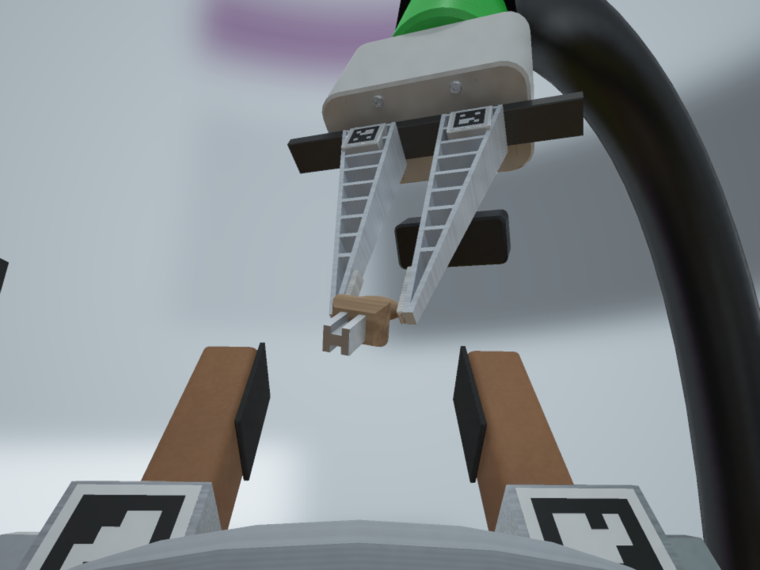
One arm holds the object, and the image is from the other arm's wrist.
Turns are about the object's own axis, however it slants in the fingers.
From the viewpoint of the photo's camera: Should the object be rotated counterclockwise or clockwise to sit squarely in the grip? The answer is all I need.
counterclockwise

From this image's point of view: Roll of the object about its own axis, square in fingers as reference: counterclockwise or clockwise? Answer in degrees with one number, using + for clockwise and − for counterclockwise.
10.5

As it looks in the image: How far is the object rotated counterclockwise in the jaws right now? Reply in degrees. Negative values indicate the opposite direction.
-10.5
